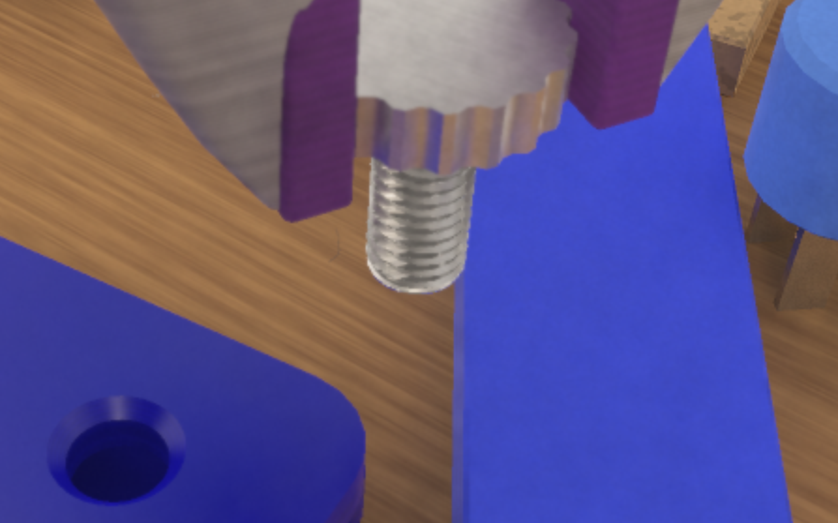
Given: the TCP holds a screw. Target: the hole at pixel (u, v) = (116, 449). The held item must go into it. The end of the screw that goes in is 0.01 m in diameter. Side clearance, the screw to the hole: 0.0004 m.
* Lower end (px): (414, 261)
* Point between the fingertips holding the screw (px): (432, 112)
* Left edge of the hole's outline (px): (63, 449)
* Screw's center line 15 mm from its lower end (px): (425, 146)
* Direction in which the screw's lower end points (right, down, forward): [0.01, 0.67, 0.74]
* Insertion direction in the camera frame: [0.01, 0.67, 0.74]
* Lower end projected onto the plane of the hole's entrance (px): (405, 367)
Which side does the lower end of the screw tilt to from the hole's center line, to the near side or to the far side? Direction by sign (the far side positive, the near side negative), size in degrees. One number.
0
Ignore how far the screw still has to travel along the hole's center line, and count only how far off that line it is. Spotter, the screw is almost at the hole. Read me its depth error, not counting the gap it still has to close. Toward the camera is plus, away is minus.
-10.6 mm
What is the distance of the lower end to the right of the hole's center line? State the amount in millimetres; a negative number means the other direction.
30.5
